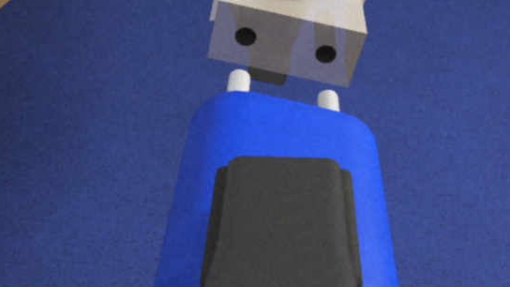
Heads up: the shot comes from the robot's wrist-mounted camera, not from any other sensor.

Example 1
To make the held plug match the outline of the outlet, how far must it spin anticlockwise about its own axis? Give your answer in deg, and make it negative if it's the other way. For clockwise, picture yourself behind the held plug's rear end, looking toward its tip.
+1.2
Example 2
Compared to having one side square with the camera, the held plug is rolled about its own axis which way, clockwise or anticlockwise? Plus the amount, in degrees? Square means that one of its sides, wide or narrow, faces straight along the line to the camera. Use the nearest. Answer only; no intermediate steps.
Clockwise, 13.4 deg
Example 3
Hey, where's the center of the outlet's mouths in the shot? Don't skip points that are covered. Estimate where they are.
(286, 45)
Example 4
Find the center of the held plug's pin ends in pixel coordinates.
(284, 87)
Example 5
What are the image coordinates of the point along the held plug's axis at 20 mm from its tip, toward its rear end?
(282, 147)
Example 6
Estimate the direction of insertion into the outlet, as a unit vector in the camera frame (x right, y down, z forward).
[0.01, -0.57, 0.82]
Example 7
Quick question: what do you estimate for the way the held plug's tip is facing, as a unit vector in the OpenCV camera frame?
[0.01, -0.57, 0.82]
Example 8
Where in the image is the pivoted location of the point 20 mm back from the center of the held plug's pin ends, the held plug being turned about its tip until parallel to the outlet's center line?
(281, 147)
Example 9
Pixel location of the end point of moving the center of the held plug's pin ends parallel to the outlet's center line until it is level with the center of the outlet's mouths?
(285, 45)
